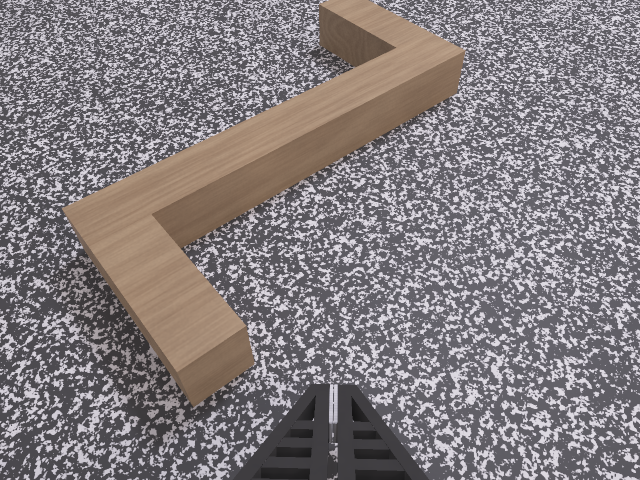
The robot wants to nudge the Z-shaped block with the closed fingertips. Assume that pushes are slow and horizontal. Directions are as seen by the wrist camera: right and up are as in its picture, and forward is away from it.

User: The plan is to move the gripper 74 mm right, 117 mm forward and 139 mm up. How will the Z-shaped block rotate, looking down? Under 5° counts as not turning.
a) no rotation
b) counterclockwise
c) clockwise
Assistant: a

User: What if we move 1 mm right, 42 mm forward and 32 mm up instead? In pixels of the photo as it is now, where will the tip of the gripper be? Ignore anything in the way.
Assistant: [334, 256]

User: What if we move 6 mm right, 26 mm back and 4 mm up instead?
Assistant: [368, 412]
